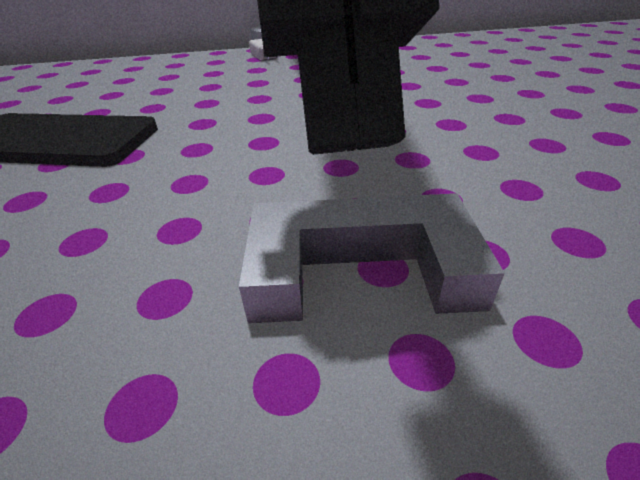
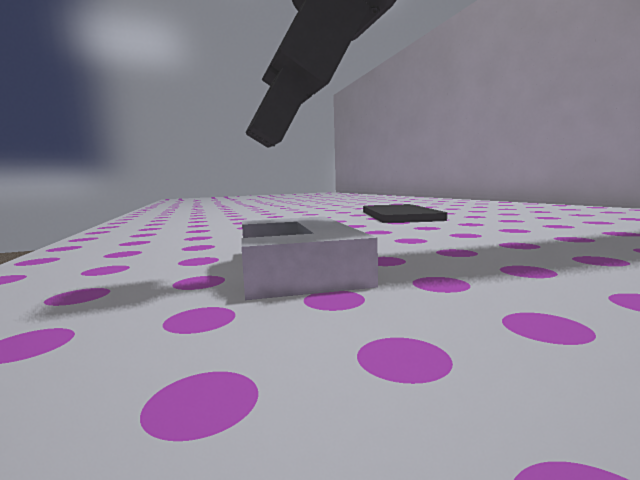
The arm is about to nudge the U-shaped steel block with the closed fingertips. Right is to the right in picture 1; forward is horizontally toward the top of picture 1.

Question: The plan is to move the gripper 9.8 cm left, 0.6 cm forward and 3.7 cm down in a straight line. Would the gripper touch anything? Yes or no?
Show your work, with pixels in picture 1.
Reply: Path of the gripper's tip: (355, 148) to (112, 232)
Height above the table: 7.1 cm to 3.4 cm
Nothing is in the way.
Answer: No
